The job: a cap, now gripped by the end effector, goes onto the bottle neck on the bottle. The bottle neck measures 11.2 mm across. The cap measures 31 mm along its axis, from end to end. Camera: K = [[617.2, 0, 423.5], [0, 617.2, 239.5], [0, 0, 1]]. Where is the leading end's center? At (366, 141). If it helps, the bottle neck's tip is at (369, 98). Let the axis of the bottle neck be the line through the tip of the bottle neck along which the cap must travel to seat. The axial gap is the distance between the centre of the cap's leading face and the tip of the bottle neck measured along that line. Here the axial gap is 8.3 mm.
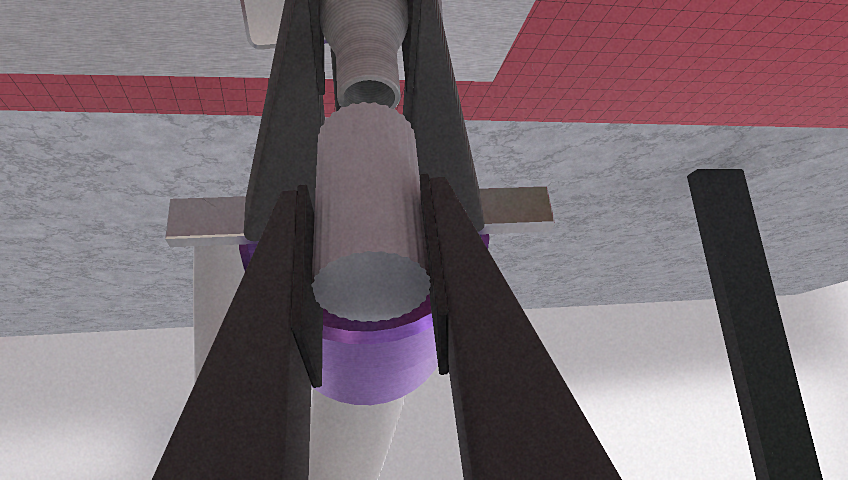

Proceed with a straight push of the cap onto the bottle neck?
No. Swing the cap's rear end 12° further from the camera, pivoting on its leading end. Move the cap 1 mm to the right and 1 mm nearer to the camera. Then push it straight on.
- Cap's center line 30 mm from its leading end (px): (371, 281)
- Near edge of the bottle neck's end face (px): (367, 76)
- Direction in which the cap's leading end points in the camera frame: [-0.08, -0.76, 0.64]
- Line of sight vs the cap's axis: 40°
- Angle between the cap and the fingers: 1°
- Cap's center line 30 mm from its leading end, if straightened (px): (375, 302)
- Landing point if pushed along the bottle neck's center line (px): (364, 104)
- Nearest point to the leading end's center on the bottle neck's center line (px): (371, 136)
